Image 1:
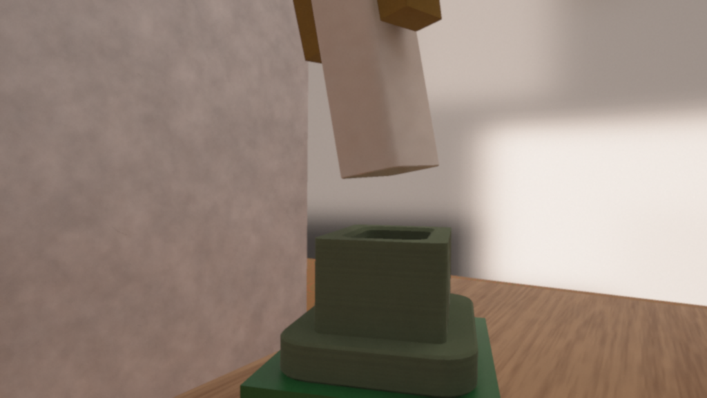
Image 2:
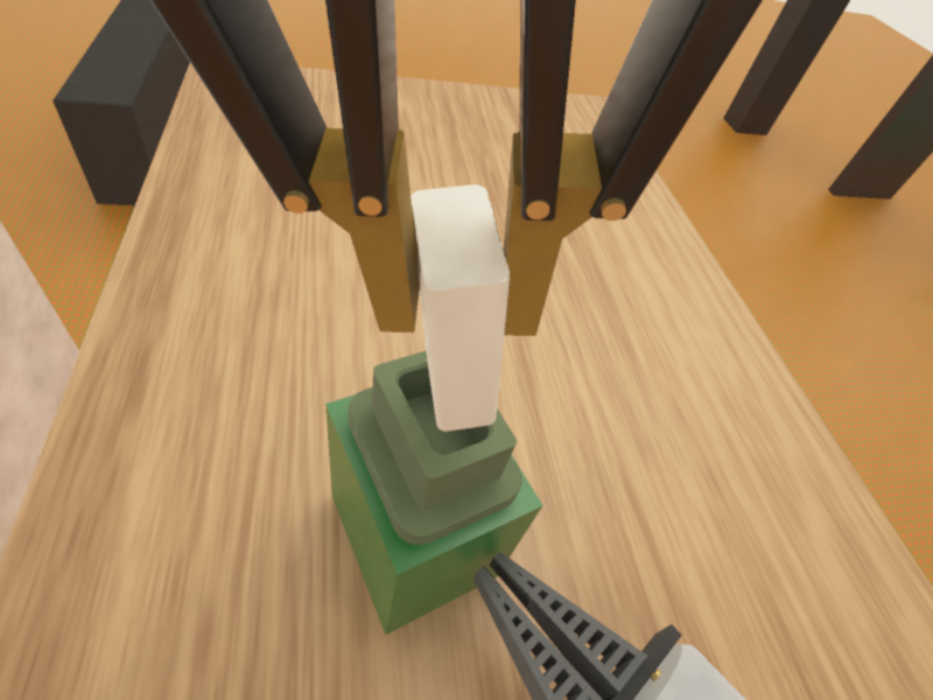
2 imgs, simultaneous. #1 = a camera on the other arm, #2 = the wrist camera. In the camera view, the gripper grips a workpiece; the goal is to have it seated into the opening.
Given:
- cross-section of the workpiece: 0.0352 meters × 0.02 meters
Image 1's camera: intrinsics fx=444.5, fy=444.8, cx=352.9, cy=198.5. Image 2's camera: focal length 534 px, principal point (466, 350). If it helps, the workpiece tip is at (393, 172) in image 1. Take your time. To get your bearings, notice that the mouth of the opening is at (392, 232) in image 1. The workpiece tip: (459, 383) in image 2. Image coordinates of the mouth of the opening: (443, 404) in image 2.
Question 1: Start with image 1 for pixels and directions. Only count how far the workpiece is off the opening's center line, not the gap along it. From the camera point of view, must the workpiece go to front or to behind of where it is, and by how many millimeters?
To behind, 6 mm
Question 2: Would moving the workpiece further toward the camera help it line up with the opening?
No
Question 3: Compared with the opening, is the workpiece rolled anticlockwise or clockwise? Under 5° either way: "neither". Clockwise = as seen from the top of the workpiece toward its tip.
clockwise
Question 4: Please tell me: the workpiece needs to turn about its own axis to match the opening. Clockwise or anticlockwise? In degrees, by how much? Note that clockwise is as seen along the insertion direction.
18° anticlockwise
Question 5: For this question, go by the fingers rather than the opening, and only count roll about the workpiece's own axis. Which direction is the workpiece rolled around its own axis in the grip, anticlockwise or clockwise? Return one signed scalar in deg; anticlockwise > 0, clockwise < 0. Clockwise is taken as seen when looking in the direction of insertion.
11
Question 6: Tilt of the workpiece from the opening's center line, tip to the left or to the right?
right
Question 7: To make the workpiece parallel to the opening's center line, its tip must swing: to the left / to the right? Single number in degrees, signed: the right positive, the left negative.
-10
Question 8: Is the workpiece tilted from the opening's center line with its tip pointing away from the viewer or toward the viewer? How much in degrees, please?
1° toward
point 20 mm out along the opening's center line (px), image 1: (392, 171)
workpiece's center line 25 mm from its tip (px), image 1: (380, 95)
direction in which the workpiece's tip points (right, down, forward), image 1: [0.17, 0.99, -0.02]
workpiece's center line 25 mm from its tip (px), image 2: (459, 341)
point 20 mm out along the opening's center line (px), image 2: (450, 372)
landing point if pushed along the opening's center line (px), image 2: (451, 414)
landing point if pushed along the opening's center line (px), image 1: (392, 233)
